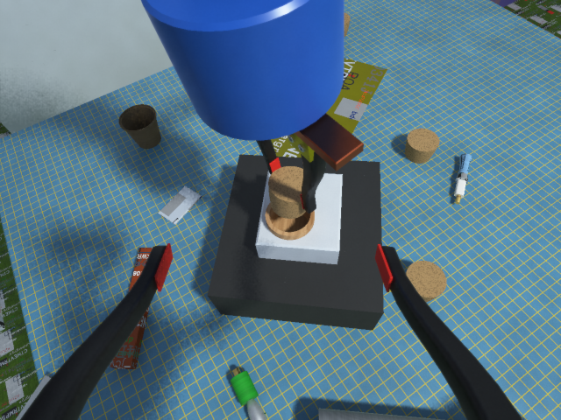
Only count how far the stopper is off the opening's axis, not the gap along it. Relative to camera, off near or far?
Far
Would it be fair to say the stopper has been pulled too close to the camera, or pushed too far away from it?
pushed
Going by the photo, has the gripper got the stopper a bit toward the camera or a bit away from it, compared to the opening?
A bit away from the camera, 3.6 mm.
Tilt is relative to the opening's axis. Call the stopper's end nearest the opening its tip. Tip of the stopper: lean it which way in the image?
Right
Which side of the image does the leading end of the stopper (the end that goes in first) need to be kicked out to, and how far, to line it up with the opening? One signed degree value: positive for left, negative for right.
-8°
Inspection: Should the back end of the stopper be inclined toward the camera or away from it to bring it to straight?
The back end should be inclined 5° toward the camera.
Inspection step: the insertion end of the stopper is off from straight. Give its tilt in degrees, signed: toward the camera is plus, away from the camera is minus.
5°
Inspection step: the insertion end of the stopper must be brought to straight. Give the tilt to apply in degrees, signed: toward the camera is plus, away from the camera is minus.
-5°
